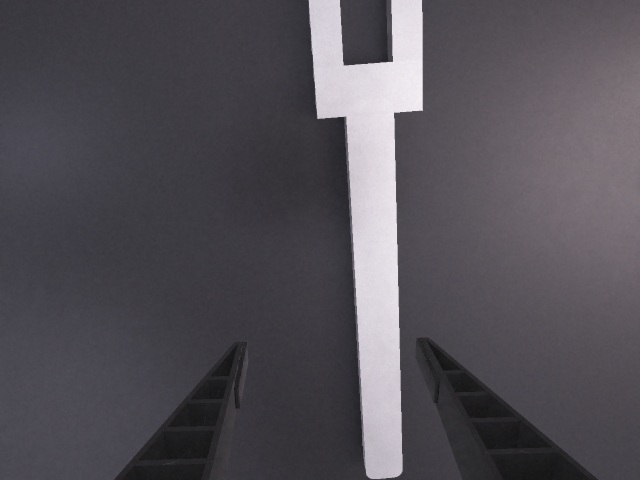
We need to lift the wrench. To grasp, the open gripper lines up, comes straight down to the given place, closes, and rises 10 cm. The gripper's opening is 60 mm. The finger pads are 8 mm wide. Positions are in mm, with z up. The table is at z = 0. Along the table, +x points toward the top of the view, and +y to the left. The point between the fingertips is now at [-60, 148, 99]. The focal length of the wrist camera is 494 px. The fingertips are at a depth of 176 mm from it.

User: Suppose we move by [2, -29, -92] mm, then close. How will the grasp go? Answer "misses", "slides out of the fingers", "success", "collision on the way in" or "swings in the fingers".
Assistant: success

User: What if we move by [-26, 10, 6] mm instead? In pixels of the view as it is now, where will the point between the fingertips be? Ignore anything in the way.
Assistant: [306, 422]

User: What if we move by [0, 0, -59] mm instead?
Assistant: [324, 281]

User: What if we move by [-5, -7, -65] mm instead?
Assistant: [337, 286]

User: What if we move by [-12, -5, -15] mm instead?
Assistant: [341, 354]

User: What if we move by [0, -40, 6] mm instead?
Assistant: [448, 356]

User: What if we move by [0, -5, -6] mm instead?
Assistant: [345, 341]

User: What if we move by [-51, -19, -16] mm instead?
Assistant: [373, 433]

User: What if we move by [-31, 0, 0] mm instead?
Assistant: [331, 420]
